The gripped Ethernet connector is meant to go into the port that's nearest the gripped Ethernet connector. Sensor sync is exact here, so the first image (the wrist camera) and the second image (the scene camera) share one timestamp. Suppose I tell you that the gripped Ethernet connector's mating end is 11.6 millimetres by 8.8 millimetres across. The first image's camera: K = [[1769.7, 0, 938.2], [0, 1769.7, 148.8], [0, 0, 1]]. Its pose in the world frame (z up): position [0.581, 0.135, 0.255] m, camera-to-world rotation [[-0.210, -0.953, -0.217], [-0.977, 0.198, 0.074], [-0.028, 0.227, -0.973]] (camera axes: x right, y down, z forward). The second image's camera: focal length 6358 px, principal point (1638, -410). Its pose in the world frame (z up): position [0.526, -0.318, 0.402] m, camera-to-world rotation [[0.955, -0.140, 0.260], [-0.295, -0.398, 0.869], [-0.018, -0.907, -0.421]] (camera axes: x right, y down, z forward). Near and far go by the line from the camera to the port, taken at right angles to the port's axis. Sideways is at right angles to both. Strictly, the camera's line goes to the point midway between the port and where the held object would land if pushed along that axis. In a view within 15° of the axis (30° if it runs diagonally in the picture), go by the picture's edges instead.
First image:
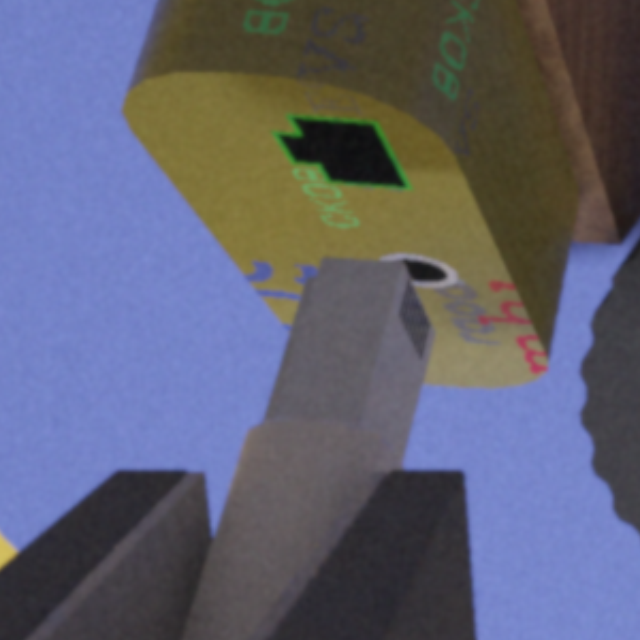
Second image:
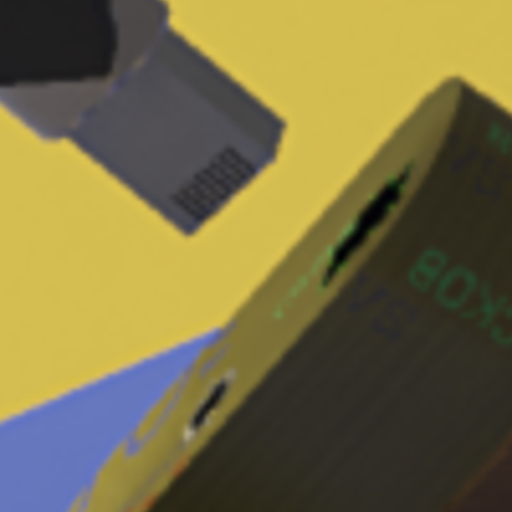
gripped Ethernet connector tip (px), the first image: (381, 293)
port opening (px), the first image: (351, 153)
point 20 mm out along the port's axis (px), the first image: (294, 371)
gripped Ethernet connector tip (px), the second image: (238, 181)
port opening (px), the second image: (366, 227)
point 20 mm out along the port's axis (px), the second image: (184, 104)
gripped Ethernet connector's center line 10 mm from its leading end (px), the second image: (154, 111)
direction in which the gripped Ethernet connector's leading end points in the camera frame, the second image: [0.68, 0.65, 0.32]
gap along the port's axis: 12.6 mm
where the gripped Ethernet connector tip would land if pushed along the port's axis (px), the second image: (354, 259)
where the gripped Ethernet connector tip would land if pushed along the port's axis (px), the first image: (413, 159)

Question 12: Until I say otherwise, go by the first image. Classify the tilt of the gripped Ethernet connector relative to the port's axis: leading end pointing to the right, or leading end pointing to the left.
right

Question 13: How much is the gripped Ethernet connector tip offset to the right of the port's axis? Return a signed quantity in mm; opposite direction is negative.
5.1

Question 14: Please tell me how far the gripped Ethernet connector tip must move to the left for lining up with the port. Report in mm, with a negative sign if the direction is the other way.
5.1

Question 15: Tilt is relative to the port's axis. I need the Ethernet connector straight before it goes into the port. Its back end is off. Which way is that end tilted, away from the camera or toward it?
Toward the camera.

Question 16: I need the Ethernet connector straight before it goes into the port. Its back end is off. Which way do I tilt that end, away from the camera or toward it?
Away from the camera.

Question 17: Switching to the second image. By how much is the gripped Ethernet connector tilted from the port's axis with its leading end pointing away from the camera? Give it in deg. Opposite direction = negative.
3.8

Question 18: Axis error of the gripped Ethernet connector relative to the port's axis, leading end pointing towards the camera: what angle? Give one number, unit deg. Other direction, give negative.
-3.8
